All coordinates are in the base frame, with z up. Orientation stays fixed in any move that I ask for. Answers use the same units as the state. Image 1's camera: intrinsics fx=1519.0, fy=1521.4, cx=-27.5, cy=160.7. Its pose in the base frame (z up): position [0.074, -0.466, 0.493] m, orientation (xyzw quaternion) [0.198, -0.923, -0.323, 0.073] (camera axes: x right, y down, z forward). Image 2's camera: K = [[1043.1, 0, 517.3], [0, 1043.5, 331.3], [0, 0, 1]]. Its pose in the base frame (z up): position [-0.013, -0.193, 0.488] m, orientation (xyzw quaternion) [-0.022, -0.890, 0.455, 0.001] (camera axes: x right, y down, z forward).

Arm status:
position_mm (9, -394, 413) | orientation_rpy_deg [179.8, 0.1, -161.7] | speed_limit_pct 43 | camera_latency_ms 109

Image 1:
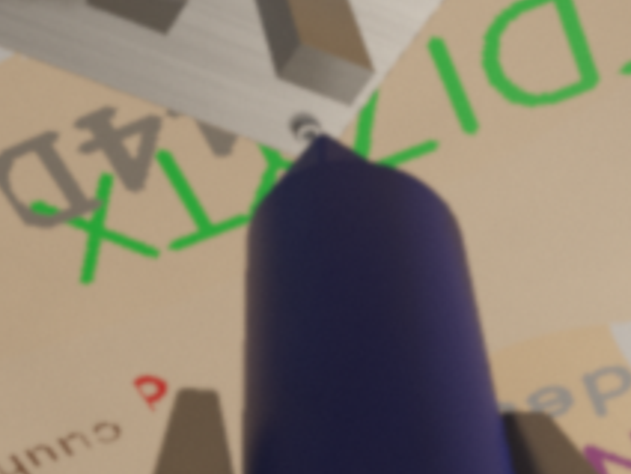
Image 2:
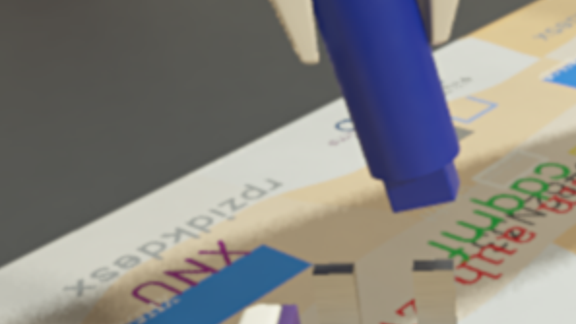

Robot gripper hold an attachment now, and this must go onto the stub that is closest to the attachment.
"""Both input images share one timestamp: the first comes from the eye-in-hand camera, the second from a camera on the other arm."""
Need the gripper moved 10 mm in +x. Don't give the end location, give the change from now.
(10, 0, 0)
